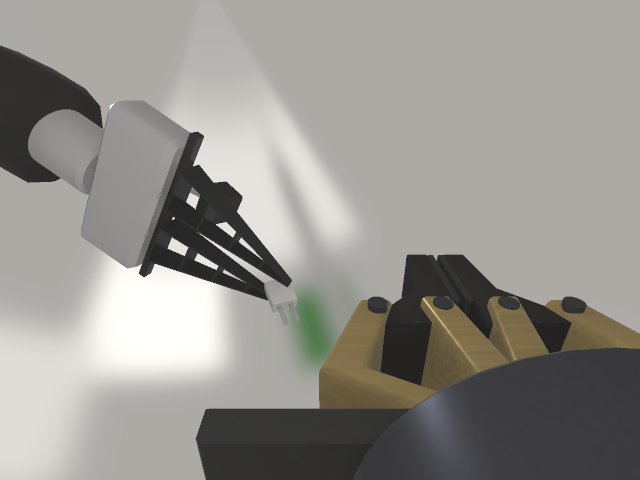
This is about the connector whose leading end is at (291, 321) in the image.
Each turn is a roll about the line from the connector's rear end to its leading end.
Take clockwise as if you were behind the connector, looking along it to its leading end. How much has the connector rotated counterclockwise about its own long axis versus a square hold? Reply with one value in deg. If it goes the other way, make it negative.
-26

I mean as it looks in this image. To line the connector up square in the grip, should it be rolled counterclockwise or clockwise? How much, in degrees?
26° clockwise

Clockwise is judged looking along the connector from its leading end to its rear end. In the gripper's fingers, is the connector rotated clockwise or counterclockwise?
Counterclockwise

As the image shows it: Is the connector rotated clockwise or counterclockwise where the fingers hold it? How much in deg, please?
26° counterclockwise
